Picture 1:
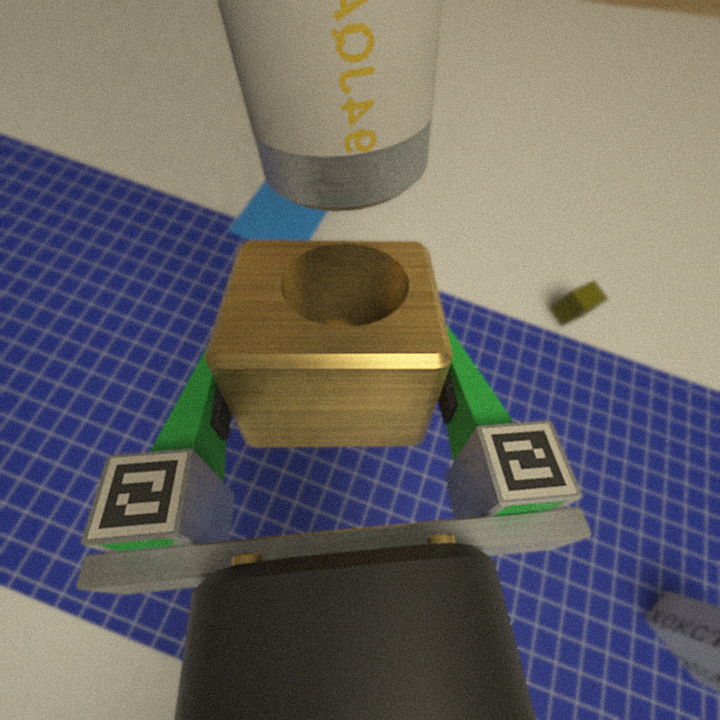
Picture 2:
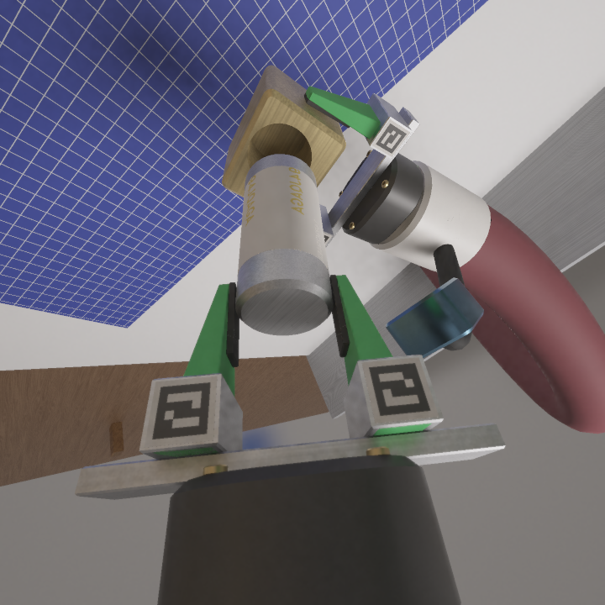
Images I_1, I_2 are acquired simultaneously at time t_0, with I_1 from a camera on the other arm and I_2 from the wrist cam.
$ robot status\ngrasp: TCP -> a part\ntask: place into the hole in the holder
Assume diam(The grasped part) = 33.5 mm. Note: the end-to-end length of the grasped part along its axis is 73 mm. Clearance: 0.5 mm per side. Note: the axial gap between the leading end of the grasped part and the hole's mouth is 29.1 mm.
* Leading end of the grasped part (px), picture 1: x=346, y=170
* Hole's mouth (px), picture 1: x=345, y=280
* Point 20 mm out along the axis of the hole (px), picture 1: x=344, y=211
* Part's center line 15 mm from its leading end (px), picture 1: x=338, y=85
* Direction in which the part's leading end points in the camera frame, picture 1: [0.06, 0.58, 0.81]
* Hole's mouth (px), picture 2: x=279, y=158
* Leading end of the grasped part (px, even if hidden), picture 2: x=281, y=185
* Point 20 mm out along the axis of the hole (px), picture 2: x=280, y=177
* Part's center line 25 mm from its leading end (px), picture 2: x=282, y=220
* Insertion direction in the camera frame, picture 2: [-0.06, -0.76, 0.64]
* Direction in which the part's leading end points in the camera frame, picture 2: [-0.06, -0.82, 0.57]
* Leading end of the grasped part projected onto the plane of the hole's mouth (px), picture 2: x=280, y=157
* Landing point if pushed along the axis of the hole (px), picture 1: x=347, y=280

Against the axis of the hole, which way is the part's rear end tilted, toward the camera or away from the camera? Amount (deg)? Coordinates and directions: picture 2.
5.2° away

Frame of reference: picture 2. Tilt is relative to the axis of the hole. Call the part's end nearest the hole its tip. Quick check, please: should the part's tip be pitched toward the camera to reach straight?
No

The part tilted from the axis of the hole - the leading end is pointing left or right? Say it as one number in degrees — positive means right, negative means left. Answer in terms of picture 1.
4.5

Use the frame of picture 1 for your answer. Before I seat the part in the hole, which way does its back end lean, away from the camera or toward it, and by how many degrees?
Toward the camera, by 2.6 degrees.
